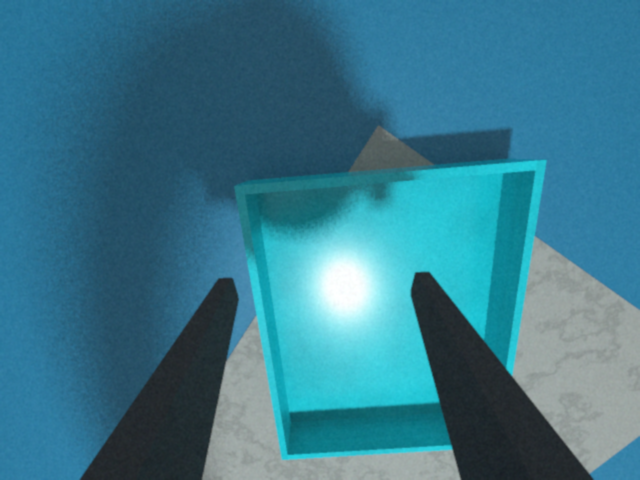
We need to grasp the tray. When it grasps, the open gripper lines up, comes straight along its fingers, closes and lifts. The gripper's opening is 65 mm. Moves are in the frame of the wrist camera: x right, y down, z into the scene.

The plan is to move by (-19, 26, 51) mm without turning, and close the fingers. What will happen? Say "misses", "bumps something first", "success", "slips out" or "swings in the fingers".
success

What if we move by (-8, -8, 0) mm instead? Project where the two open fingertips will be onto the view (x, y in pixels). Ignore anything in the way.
(214, 266) and (390, 261)

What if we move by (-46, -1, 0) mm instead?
(110, 285) and (286, 280)

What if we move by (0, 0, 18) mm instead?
(248, 280) and (398, 275)

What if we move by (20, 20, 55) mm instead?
(301, 305) and (415, 302)

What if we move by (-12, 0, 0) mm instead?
(203, 286) and (379, 280)

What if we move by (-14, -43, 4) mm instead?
(202, 172) and (372, 166)

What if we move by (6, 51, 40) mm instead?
(271, 373) and (398, 370)
